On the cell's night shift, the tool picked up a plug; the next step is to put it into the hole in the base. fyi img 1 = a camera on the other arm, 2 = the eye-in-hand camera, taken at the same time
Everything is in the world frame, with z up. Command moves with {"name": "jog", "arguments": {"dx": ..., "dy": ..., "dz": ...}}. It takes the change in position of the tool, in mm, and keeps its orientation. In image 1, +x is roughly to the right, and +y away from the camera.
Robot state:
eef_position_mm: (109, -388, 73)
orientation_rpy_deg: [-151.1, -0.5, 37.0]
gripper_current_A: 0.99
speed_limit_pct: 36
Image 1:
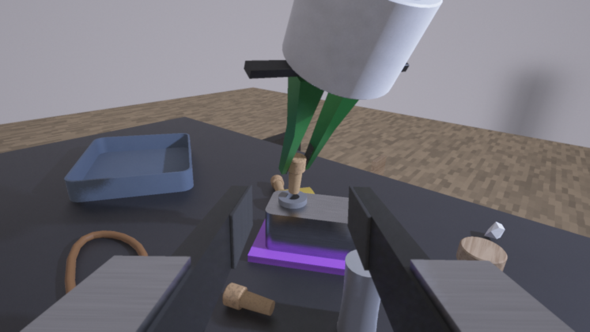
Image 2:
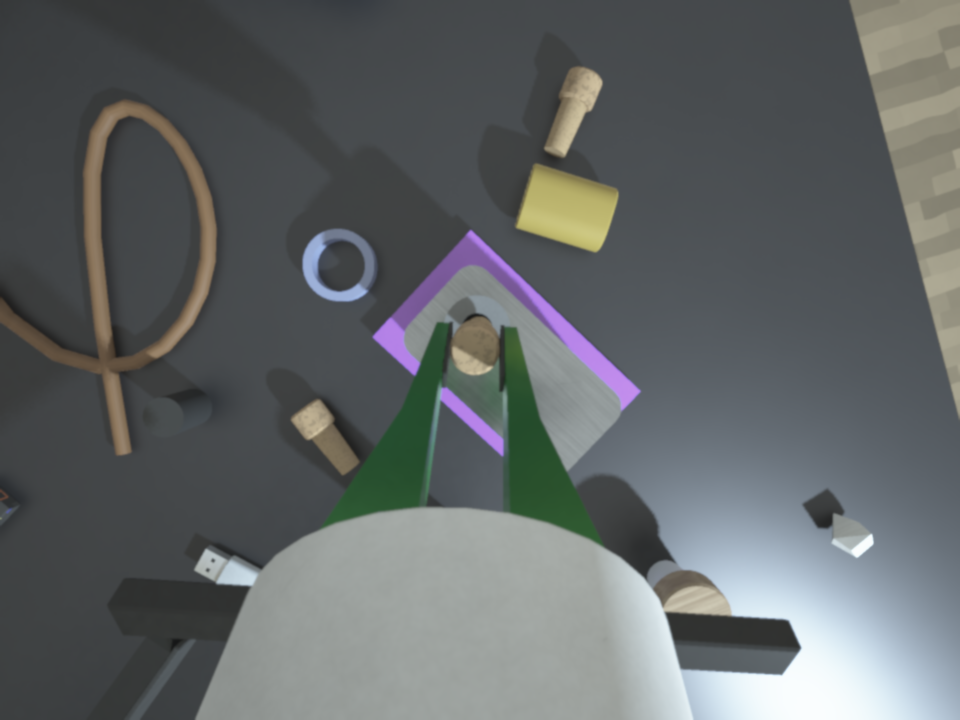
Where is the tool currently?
(109, -388, 73)
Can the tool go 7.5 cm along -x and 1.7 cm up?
{"name": "jog", "arguments": {"dx": -75, "dy": 0, "dz": 17}}
